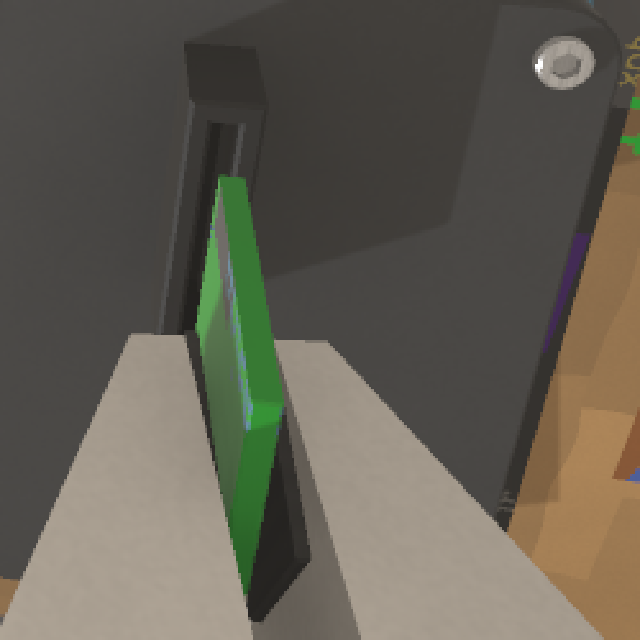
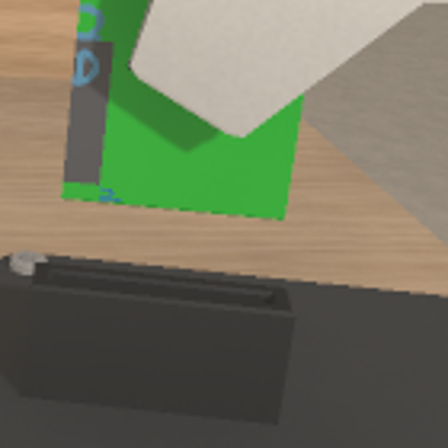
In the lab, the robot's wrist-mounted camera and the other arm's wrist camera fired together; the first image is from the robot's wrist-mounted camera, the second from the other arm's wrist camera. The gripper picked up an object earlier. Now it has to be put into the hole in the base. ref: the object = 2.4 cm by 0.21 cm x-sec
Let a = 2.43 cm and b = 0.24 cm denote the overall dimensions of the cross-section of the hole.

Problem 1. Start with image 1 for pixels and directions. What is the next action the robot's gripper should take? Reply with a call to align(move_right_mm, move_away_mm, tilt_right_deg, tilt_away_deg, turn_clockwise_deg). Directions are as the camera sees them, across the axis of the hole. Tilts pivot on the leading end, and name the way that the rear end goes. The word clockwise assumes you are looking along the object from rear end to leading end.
align(0.1, 0.1, 0, 0, 0)
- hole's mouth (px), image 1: [208, 241]
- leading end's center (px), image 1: [212, 295]
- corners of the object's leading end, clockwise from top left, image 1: [218, 174], [244, 176], [207, 407], [183, 404]
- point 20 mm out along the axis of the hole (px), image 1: [222, 364]
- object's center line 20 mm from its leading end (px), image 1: [228, 436]
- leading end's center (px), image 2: [171, 206]
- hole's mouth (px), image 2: [161, 286]
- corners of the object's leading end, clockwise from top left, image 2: [61, 192], [282, 214], [284, 221], [61, 199]
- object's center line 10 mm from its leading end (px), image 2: [182, 119]
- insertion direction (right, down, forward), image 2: [-0.08, 0.94, 0.32]
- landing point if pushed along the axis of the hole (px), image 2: [161, 286]
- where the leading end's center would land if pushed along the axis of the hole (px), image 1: [206, 240]
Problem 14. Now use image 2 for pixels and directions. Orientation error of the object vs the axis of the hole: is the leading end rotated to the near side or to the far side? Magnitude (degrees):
0°
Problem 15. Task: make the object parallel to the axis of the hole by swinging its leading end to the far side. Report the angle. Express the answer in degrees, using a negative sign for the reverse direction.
0
